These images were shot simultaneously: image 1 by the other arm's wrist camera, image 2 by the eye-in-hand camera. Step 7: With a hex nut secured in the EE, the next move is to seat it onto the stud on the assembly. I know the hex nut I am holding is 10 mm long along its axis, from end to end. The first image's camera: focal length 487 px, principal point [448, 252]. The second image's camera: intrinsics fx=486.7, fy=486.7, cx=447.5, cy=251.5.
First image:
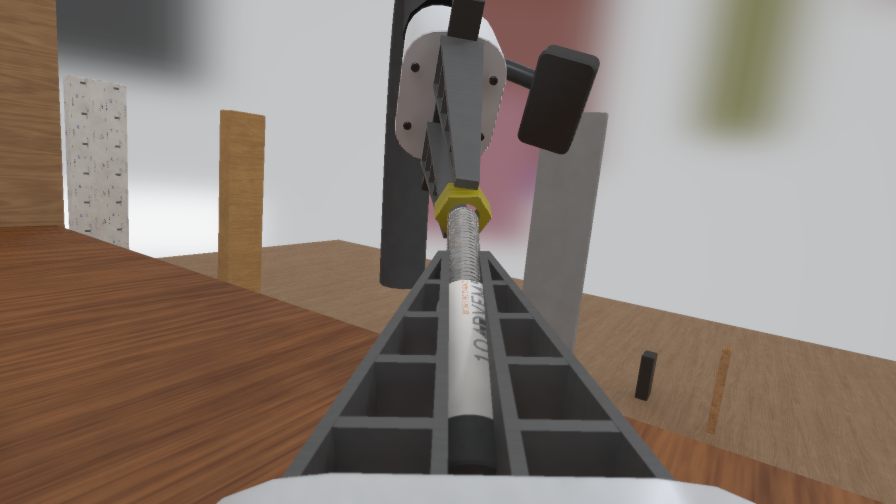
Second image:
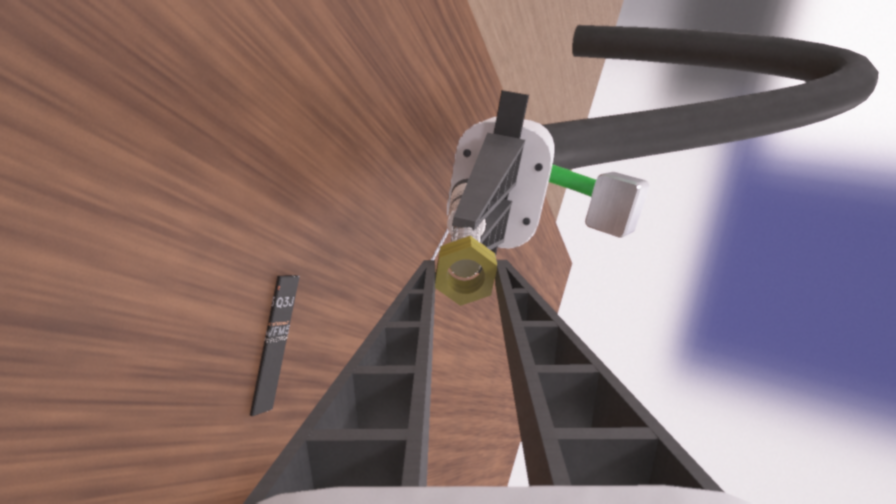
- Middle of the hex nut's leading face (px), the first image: [463, 218]
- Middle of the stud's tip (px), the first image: [462, 220]
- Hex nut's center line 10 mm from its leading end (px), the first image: [462, 204]
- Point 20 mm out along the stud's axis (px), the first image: [461, 195]
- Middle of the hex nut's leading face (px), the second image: [464, 264]
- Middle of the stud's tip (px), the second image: [464, 263]
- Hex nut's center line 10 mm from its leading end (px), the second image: [465, 276]
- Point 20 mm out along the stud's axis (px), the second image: [464, 286]
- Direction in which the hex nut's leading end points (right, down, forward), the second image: [0.00, -0.40, 0.92]
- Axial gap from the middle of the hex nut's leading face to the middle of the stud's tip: 0.2 cm
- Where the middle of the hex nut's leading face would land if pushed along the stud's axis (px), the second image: [464, 262]
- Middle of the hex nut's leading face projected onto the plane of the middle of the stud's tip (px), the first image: [463, 220]

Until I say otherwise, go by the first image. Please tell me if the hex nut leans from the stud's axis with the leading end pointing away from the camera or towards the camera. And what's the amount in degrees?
Away, 3.2°
